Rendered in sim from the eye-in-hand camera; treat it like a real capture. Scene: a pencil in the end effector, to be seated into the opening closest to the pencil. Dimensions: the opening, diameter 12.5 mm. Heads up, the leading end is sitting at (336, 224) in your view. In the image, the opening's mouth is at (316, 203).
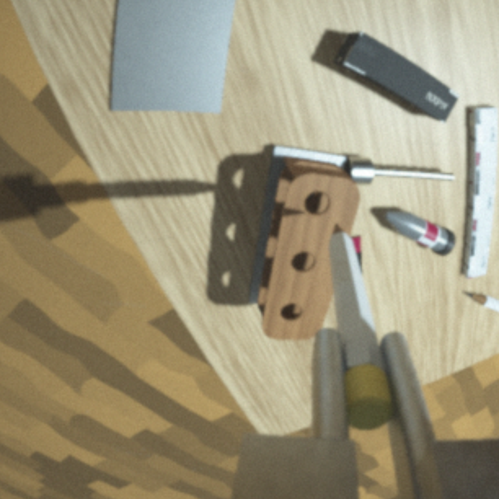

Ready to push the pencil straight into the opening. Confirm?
No. Tilt the pencil's rear end 13° right and 7° down in the image, pivoting on its leading end. Move the pencil 6 mm left and 4 mm up in the image. Then slide it straight in.
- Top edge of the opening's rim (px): (317, 191)
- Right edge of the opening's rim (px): (329, 203)
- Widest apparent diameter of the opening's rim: 25 px
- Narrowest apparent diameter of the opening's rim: 23 px
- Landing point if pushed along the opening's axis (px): (327, 210)
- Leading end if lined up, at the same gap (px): (325, 216)
